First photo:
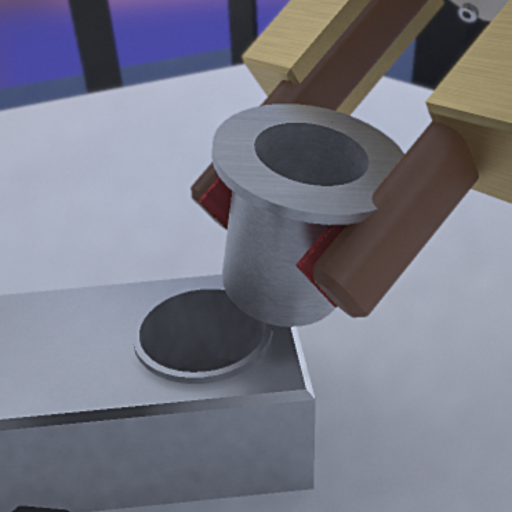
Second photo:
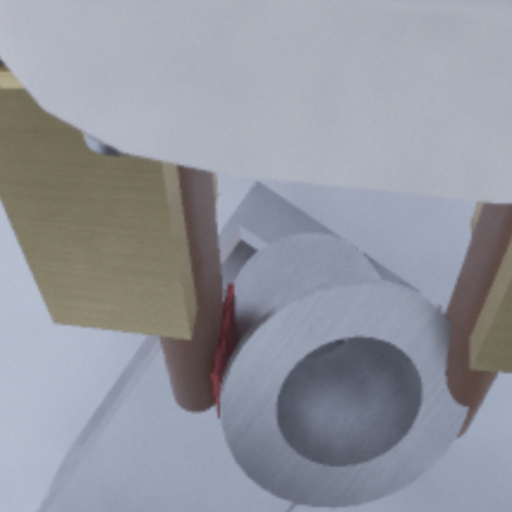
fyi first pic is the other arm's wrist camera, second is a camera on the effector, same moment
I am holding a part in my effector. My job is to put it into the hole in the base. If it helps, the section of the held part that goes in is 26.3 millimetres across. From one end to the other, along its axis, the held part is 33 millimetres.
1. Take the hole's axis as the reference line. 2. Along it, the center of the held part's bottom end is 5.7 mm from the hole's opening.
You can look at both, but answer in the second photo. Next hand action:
Tilt the part's rear end 14° left and 3° away from the camera, pivoting on its leading end. Shift the part 2.4 mm left and 19.0 mm away from the camera. Then slide it straight in.
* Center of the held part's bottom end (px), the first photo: (281, 279)
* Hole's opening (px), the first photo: (202, 326)
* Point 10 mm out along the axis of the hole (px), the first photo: (197, 288)
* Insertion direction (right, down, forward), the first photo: [0.07, 0.85, 0.52]
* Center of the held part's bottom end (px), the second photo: (305, 305)
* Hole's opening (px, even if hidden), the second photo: (279, 382)
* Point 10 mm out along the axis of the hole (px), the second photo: (274, 410)
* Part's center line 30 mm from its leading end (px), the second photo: (345, 393)
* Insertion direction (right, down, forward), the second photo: [0.12, -0.41, 0.90]
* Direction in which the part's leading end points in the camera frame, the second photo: [-0.13, -0.39, 0.91]
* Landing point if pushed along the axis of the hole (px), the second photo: (307, 291)
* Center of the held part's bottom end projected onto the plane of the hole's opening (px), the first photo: (281, 300)
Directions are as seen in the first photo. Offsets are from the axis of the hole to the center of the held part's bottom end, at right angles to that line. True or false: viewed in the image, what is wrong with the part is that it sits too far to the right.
True
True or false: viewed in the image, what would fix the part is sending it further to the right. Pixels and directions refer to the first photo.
False
